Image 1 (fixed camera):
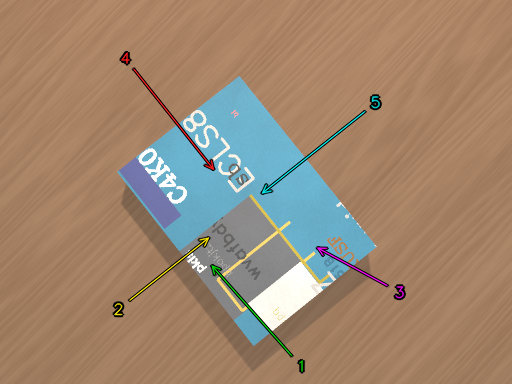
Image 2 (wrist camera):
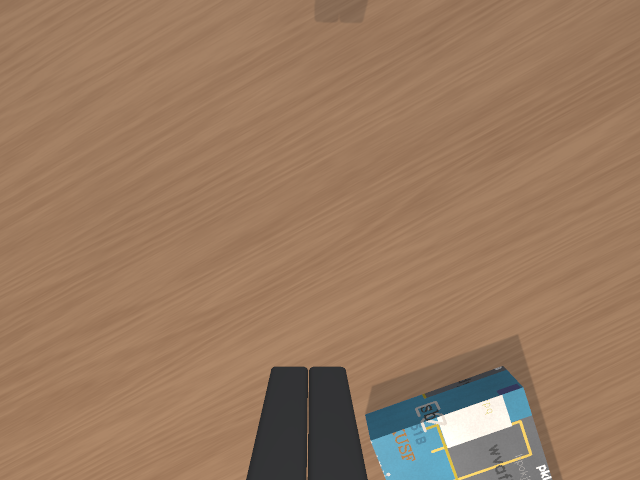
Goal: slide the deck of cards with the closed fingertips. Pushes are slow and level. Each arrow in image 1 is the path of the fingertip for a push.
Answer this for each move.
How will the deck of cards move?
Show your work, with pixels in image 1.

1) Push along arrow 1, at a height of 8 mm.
Center of mass: (246, 209)
Path: (291, 355) to (212, 266)
Looking along the push, its line passes 29 mm left of the center of mass.
Pushing on the left turns it clockwise.
Answer: It slides, and turns clockwise by about 30° (seen from above).
